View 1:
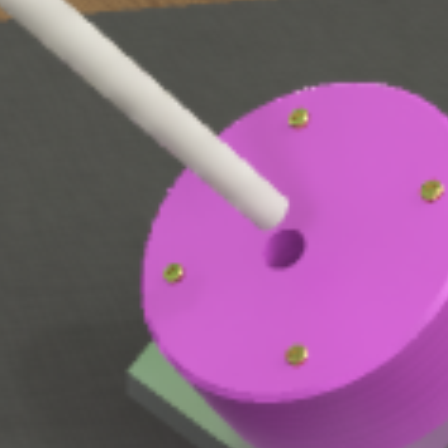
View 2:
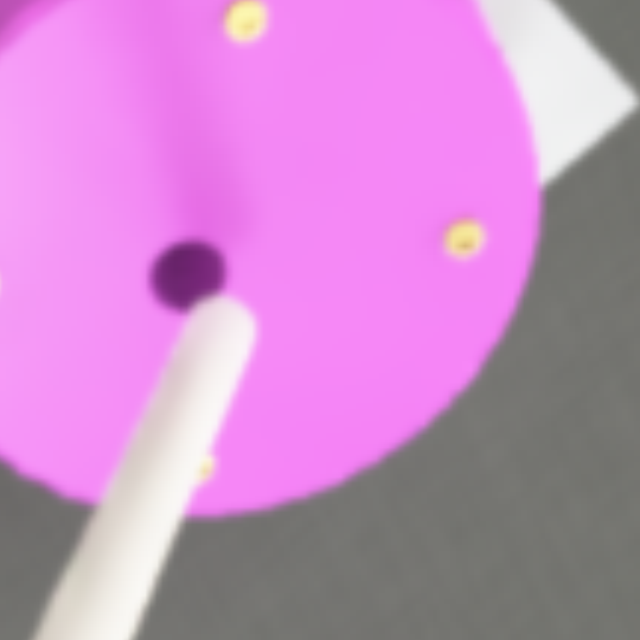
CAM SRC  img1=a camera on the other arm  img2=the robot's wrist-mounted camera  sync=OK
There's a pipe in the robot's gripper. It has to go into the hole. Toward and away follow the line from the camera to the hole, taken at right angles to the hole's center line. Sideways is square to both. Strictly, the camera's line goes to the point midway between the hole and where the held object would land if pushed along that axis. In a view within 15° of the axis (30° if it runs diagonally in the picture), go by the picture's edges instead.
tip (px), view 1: (272, 213)
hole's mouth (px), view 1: (284, 249)
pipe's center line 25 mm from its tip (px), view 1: (175, 128)
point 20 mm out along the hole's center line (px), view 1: (240, 186)
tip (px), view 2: (220, 330)
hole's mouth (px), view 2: (187, 276)
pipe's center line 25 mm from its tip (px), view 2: (173, 435)
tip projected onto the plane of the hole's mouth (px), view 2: (208, 276)
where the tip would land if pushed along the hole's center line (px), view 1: (294, 246)
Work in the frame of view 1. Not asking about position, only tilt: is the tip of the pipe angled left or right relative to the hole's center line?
right
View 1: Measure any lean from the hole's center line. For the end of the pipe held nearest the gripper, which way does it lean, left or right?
left
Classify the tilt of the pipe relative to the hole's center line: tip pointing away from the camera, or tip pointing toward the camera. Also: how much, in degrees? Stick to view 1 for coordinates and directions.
15° toward
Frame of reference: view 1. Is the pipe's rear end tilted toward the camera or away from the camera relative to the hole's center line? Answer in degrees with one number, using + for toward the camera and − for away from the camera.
-15
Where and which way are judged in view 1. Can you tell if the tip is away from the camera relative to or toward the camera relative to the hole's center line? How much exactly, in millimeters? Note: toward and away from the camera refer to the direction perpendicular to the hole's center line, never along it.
1 mm toward
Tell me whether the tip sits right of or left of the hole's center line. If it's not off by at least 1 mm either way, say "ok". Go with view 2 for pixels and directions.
right
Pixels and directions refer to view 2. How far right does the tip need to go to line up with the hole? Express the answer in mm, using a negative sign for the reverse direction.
-2
